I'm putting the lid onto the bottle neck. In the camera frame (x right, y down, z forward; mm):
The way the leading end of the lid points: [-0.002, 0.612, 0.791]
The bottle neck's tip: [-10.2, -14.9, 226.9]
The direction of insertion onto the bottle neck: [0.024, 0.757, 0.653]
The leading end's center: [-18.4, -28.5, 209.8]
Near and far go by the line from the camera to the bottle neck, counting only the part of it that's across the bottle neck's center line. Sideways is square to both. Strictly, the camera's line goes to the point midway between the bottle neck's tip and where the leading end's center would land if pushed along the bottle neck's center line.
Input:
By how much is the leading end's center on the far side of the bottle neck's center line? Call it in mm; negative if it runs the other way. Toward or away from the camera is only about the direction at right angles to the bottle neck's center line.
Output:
-3.4

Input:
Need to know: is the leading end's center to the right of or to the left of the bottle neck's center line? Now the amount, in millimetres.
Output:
left, 8.1 mm

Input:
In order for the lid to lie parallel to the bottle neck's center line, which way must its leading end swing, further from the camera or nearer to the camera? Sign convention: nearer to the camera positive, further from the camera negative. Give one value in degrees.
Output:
11.6
